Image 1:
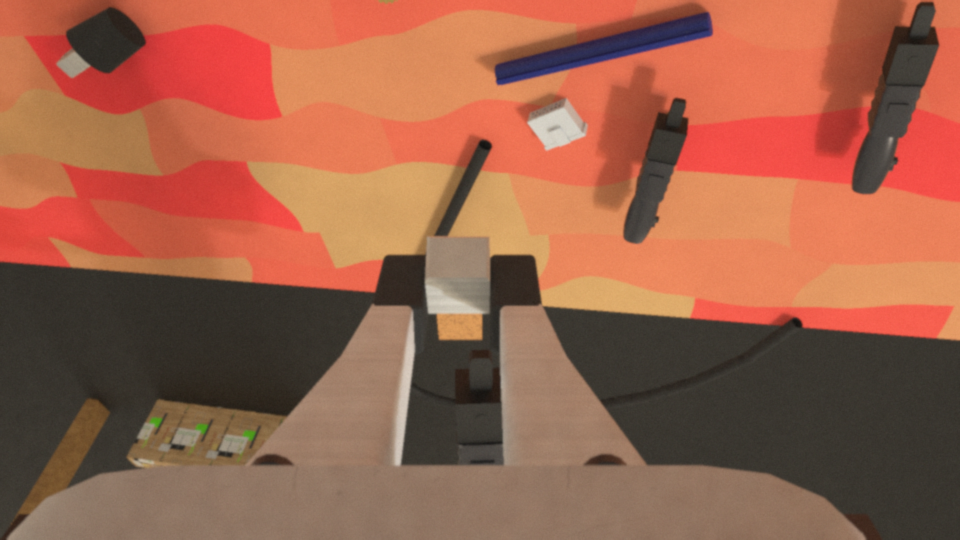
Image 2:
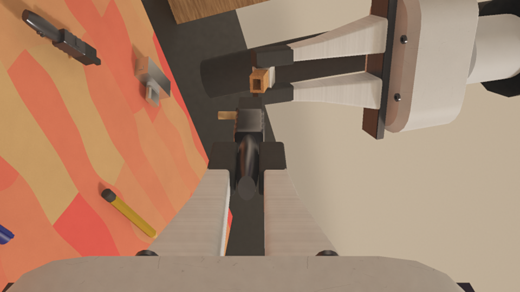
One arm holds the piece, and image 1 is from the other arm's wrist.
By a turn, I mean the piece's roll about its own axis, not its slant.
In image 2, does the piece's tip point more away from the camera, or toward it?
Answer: Away
